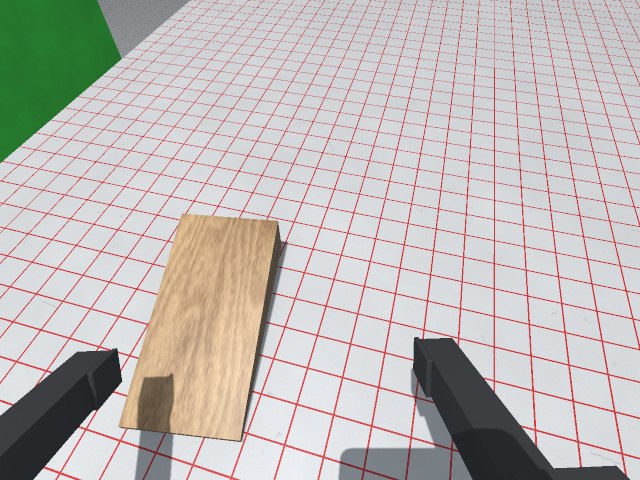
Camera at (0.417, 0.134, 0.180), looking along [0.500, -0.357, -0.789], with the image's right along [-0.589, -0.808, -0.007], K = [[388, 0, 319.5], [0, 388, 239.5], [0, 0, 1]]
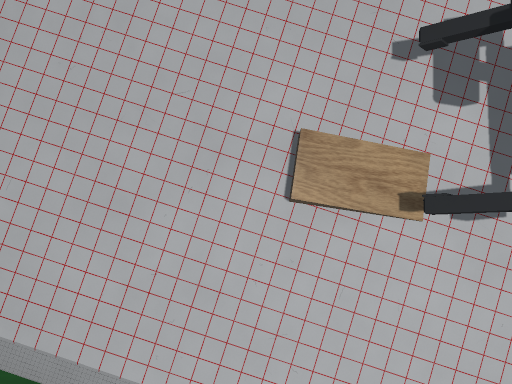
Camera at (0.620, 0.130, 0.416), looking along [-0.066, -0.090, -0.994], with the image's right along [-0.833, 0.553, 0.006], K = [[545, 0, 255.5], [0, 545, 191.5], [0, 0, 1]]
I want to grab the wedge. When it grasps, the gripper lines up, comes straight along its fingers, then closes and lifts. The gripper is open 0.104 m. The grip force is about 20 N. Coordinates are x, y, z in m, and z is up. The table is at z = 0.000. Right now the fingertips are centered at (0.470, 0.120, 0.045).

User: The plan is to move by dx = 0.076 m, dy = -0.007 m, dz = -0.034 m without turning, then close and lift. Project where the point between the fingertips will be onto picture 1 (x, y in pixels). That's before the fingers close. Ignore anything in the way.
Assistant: (212, 262)

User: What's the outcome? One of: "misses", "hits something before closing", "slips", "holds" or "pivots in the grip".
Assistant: holds
